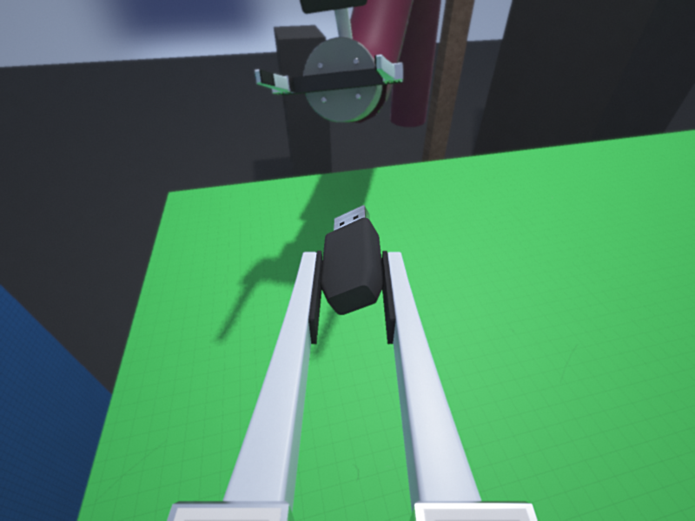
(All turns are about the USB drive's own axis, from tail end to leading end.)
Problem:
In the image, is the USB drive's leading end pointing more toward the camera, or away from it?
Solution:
Away
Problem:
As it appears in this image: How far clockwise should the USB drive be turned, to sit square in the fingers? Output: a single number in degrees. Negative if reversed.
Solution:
28
